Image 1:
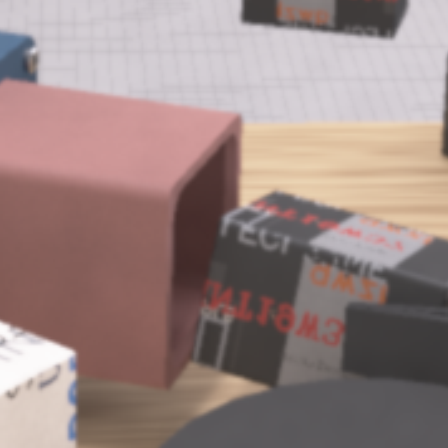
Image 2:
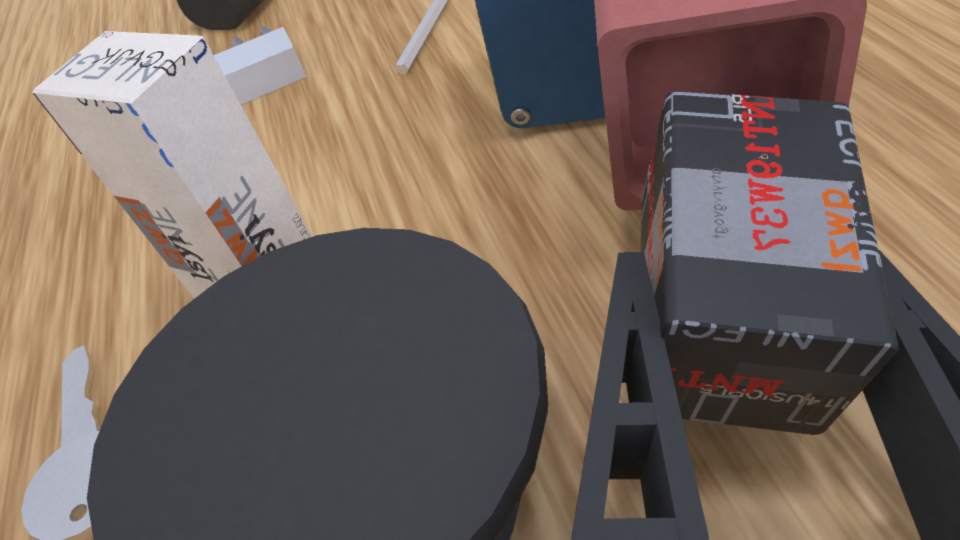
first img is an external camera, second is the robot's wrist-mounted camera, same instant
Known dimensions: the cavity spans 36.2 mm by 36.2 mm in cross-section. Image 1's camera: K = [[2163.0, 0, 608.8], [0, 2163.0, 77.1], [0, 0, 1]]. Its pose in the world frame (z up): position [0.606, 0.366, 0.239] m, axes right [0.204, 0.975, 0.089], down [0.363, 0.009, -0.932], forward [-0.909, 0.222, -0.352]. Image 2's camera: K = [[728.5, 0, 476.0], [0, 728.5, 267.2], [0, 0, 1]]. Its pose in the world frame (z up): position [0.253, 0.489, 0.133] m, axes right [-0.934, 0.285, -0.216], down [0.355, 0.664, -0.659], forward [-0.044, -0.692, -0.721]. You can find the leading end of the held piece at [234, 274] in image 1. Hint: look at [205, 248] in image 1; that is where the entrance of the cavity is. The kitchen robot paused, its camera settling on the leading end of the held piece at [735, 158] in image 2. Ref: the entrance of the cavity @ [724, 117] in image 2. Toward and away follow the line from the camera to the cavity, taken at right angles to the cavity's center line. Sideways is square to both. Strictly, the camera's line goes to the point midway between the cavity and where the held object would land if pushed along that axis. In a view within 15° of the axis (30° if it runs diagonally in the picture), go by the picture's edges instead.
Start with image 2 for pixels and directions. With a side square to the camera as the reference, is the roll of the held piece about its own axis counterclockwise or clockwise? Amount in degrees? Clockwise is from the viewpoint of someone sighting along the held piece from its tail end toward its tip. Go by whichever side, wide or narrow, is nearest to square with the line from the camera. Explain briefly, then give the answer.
Across its tip, its midline runs from [654, 151] to [818, 164]
Square to the camera, that would run from [654, 167] to [823, 148]
So it's rolled about 17° clockwise
So: clockwise, 17 deg

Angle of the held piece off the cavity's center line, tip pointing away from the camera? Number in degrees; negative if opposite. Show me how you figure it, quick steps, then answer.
If it were straight, the held piece would be seen about 42° from end-on
It's seen about 46° from end-on
Its tail end leans 46 - 42 = 4° farther from the camera, so its tip points closer to the camera
So: -4

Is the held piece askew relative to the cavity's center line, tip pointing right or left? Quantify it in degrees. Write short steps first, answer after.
Tip at [735, 158]
30 mm back along its center line: [744, 283]
If it were straight, that would be at [764, 272]
The difference has a component of 22.1 px left
At about 6.22 px/mm, that's 22.1 / 6.22 = 3.6 mm
Its tail end leans asin(3.6 / 30) = 7° that way, so its tip points right
So: right, 7 deg

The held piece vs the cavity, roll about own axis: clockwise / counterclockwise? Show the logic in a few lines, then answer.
Across its tip, its midline runs from [654, 151] to [818, 164]
Matched to the cavity, that would run from [653, 162] to [822, 153]
So it's rolled about 11° clockwise
So: clockwise

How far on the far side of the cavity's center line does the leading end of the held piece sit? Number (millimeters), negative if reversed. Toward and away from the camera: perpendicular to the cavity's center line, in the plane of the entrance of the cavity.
5.7

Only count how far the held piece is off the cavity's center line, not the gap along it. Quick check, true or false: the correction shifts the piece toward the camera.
True
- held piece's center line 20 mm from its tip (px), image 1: [322, 300]
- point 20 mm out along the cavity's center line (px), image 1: [297, 262]
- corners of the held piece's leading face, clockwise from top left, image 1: [219, 218], [276, 189], [248, 325], [189, 363]
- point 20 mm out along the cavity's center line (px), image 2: [741, 185]
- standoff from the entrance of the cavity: 6.1 mm
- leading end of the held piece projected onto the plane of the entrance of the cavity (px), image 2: [730, 138]
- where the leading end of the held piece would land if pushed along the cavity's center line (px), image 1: [206, 269]

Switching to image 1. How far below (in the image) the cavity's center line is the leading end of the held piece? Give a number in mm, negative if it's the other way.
4.3

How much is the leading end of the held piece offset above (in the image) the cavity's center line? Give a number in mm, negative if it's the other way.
-4.3
